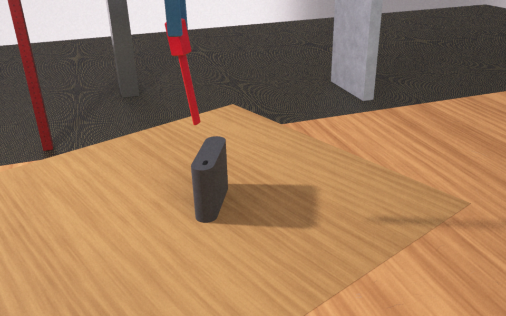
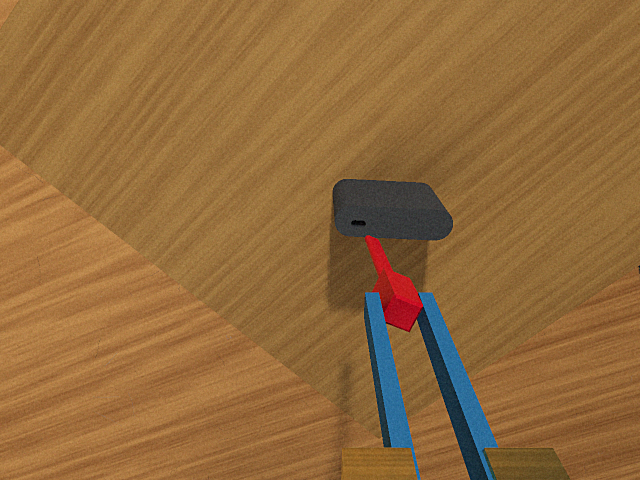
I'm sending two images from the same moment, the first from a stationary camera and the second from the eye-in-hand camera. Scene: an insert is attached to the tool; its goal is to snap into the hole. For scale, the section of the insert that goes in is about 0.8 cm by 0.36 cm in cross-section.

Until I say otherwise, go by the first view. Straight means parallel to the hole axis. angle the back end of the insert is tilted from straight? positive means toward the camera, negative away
-2°
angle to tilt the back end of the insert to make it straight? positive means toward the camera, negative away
+2°
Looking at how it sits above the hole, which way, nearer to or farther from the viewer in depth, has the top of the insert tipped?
Away from the viewer
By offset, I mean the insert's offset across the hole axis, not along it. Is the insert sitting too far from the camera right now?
Yes
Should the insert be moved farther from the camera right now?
No
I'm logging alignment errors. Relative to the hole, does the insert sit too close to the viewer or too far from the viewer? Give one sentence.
It sits too far from the viewer.
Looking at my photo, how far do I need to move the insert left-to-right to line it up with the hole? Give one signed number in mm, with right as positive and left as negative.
+4.4 mm
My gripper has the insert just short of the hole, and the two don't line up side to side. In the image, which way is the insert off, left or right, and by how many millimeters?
Left, 4.4 mm
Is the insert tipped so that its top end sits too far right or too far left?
left
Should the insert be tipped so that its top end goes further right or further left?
right
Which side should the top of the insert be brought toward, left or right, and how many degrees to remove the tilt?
Right, 7°
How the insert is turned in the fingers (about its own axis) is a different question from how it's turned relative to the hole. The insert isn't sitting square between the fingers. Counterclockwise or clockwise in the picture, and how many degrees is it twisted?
Clockwise, 23°
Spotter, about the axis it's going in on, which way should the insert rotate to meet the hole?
Counterclockwise
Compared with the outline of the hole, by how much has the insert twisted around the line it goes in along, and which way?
Clockwise, 20°.
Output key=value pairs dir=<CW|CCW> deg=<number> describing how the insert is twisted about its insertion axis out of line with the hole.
dir=CW deg=20
